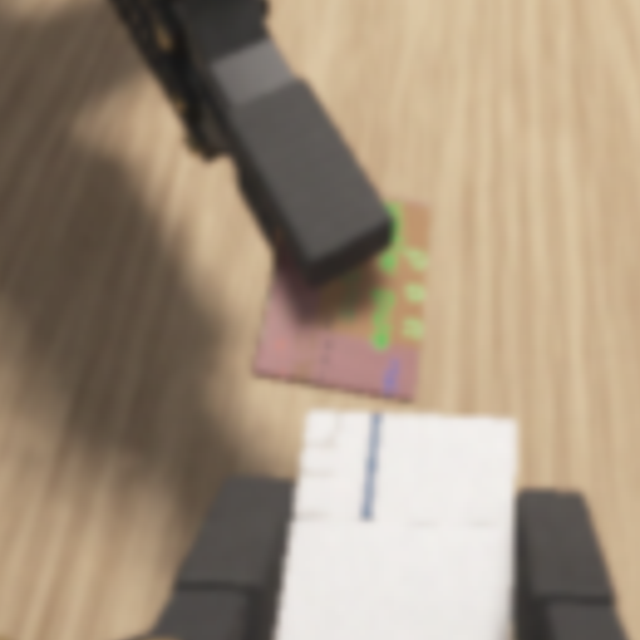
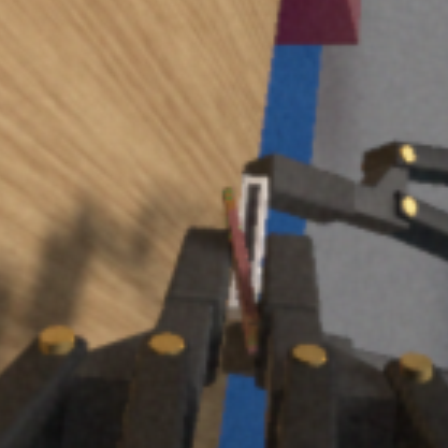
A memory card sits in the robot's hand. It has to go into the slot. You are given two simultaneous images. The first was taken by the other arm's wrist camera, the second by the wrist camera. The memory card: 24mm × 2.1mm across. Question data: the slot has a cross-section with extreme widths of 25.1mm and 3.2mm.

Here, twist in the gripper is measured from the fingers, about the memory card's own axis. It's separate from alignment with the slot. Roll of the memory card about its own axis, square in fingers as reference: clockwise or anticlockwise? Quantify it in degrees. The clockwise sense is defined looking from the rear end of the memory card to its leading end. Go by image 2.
anticlockwise, 19 degrees
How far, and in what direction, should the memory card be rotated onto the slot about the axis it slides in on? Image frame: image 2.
19 degrees clockwise
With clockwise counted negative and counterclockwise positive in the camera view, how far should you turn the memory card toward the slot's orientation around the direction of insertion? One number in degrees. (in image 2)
-19°
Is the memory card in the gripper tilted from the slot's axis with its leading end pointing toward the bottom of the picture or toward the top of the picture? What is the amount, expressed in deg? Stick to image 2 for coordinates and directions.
0 degrees
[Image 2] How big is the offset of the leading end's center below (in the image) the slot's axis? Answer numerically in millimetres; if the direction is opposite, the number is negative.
+11
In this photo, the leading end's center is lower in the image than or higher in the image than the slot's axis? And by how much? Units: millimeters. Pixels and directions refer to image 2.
lower, 11 mm
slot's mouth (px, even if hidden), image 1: (412, 423)
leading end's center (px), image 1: (334, 389)
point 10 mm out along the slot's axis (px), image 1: (417, 353)
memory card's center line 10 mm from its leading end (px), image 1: (343, 322)
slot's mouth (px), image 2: (248, 238)
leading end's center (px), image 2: (241, 289)
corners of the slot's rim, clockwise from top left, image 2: (247, 182), (260, 183), (250, 300), (235, 299)
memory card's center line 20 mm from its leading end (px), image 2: (240, 267)
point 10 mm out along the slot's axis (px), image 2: (249, 226)
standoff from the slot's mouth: 4 mm
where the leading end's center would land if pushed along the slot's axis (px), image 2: (241, 293)
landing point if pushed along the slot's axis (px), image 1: (330, 420)
